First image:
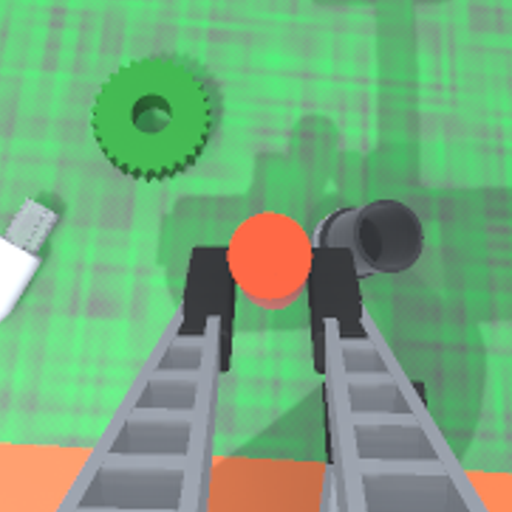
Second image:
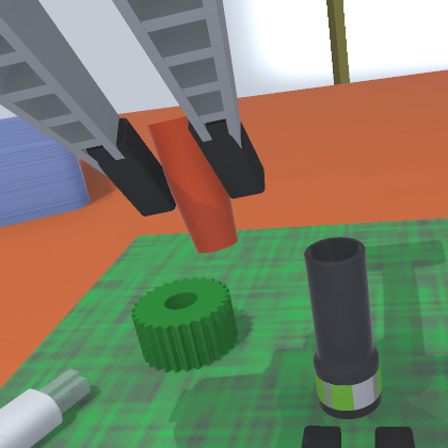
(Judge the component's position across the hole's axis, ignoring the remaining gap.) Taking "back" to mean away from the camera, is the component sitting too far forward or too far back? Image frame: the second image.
too far forward
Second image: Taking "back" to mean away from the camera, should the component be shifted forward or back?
back
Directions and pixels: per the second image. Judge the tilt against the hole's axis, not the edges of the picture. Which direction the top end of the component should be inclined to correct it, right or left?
It should be inclined to the right.
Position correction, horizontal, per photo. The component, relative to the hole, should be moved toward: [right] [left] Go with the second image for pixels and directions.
Right
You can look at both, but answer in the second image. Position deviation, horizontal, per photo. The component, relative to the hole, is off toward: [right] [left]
Left
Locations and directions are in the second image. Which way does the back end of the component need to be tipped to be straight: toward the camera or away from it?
The back end needs to be tipped toward the camera.
